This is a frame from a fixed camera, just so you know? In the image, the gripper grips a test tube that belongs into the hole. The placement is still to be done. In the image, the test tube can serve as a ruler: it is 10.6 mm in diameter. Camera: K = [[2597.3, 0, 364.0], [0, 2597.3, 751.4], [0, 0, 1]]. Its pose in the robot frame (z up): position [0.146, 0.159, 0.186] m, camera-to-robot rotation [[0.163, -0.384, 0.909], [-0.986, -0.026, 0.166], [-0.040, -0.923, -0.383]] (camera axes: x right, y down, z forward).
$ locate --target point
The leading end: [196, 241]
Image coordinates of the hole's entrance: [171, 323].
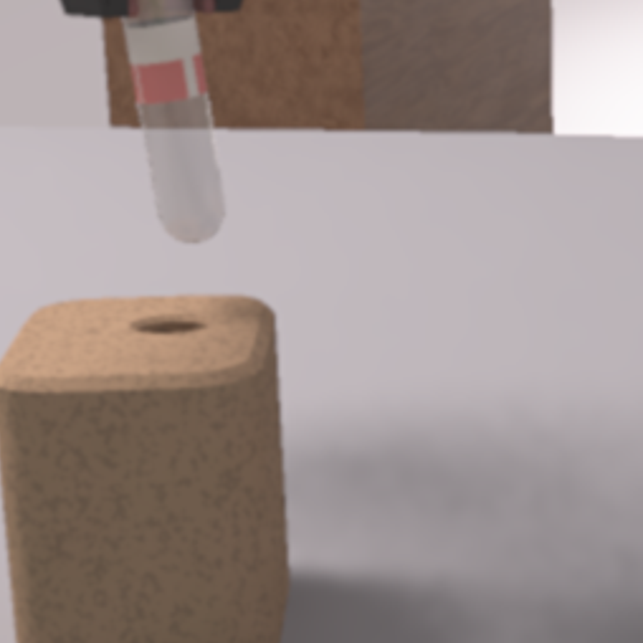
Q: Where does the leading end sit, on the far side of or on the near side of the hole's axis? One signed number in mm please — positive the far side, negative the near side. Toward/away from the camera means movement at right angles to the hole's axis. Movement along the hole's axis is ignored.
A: +10
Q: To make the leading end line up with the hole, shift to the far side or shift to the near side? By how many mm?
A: Near side, 10 mm
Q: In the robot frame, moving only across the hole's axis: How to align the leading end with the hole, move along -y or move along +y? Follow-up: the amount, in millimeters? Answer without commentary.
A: +y, 2 mm
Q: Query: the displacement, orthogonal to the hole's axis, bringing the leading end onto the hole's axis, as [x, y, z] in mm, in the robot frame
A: [-11.1, 2.1, 0.0]
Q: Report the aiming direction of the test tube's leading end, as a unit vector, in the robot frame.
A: [0.01, -0.10, -0.99]
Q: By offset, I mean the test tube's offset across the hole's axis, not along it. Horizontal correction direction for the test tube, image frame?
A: left
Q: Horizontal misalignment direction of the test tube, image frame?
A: right
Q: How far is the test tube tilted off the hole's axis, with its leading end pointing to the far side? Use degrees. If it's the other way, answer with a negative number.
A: -1
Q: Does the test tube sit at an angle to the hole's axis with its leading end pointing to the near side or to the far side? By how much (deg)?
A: Near side, 1 deg
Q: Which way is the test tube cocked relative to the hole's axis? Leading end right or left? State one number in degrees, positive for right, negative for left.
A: +6
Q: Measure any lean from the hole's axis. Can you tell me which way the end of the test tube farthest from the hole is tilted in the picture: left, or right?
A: Left
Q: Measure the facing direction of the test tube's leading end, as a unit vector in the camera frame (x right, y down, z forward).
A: [0.14, 0.91, 0.38]
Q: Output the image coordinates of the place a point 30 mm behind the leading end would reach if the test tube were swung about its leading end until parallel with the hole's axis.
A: [184, 43]
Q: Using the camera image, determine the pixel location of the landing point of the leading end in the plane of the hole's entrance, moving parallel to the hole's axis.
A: [201, 307]
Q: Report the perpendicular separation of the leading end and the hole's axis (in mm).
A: 11 mm
